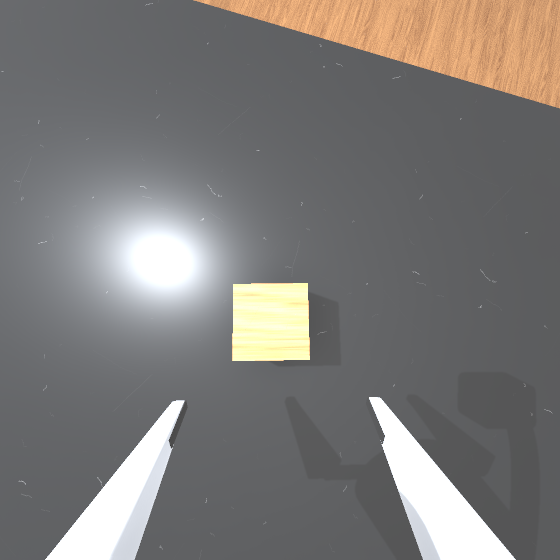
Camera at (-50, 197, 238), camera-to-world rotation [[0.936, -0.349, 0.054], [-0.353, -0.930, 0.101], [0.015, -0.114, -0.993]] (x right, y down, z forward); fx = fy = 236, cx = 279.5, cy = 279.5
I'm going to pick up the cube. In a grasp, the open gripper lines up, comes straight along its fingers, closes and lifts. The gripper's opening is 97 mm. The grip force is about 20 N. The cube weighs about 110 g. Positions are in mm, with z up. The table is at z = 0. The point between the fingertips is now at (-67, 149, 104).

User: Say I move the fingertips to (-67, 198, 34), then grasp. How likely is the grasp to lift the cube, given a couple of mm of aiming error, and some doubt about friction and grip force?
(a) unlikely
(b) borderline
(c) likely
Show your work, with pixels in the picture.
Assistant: Open fingertips: (200, 314) and (314, 312)
Their height above the table: 34 mm
Way in: clear.
The fingers overlap it by 29 mm from their tips.
Width at the pads: 56 mm
Once gripped, the pads press on it head-on.
Weight: about 110 g
Center of mass: (271, 319)
The pads can hold that.
Answer: c

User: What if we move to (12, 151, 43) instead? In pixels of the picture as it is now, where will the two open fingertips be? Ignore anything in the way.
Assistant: (307, 334) and (426, 333)

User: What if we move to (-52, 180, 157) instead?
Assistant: (140, 360) and (431, 356)

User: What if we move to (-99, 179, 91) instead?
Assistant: (128, 364) and (290, 362)

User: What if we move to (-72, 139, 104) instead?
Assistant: (183, 425) and (365, 421)

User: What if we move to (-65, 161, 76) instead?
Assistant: (201, 367) and (347, 364)

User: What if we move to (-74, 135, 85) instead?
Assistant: (195, 417) and (354, 414)
